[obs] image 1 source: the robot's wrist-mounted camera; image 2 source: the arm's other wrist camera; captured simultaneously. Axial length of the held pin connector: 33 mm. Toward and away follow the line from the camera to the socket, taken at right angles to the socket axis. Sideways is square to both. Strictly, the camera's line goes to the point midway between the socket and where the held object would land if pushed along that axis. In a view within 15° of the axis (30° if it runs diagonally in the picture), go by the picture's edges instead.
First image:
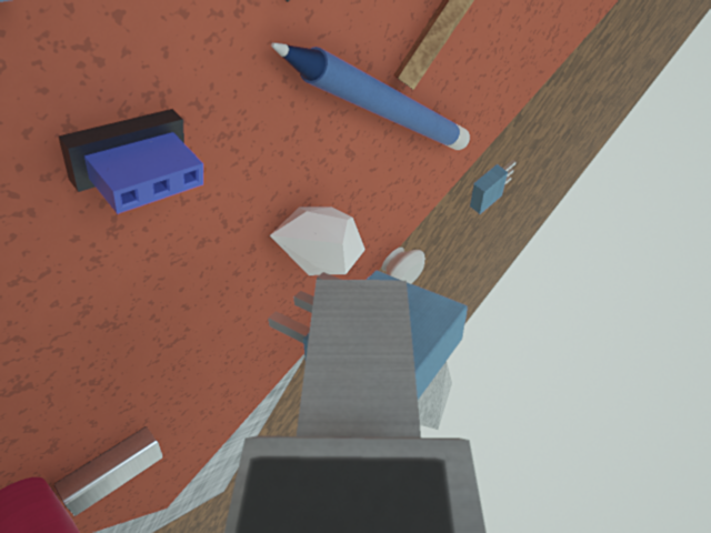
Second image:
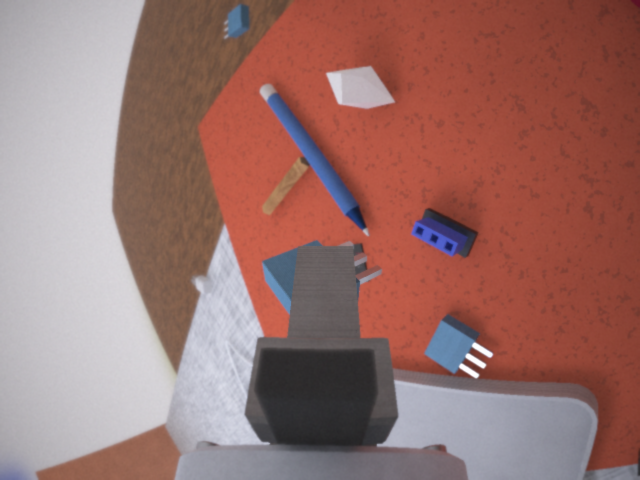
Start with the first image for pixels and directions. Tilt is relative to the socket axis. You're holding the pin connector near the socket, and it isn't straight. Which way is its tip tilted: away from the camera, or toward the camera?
away
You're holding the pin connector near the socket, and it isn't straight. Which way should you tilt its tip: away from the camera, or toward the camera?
toward
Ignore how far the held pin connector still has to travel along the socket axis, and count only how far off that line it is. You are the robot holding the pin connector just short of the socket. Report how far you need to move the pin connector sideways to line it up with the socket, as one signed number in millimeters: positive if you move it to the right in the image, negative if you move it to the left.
-6.1 mm
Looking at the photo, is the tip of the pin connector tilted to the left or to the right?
To the left.
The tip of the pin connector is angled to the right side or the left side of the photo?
It is angled to the left side.
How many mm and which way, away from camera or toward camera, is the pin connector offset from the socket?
2.3 mm away from the camera.
